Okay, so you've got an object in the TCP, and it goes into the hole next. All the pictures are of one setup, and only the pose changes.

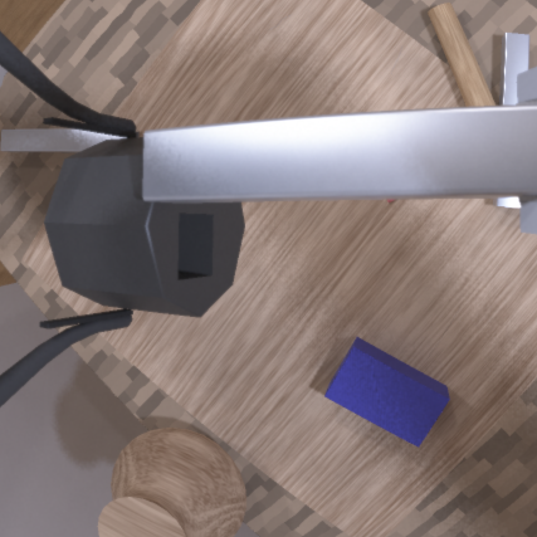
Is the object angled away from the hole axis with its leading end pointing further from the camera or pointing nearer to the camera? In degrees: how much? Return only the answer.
1° further

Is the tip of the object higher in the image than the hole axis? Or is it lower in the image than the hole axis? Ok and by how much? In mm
23.6 mm higher

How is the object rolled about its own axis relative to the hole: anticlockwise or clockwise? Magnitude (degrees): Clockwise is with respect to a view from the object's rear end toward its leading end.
0°

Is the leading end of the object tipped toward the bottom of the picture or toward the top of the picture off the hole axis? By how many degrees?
1° down

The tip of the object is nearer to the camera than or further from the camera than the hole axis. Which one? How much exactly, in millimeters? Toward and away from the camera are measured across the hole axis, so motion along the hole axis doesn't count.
21.1 mm nearer
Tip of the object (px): [164, 167]
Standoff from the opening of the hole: 1.9 mm

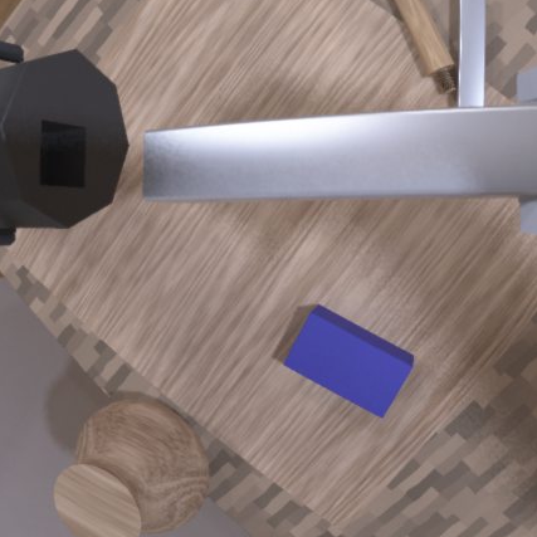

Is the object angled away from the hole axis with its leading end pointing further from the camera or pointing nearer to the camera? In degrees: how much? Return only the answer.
1° nearer

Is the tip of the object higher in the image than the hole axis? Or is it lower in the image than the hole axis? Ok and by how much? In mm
6.5 mm lower

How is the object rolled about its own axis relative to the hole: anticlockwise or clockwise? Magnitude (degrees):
0°

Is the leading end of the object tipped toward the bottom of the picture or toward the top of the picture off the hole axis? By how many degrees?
0°

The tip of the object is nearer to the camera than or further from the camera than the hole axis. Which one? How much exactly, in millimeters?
2.2 mm further
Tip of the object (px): [164, 167]
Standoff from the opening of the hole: 40.4 mm

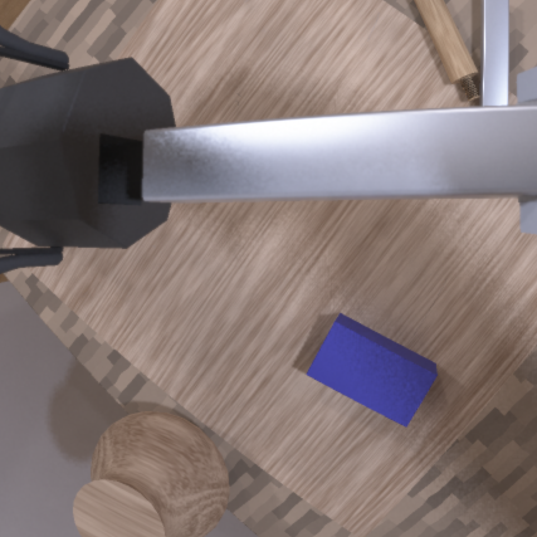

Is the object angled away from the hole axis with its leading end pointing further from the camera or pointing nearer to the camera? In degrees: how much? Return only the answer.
0°

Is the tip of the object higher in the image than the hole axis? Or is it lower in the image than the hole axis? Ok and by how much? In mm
0.0 mm

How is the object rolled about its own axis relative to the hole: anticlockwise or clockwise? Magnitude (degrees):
0°

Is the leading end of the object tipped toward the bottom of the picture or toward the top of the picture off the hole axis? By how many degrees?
0°

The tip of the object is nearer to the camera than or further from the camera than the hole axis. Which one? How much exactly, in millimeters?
0.0 mm
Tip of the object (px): [164, 167]
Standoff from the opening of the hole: 16.7 mm
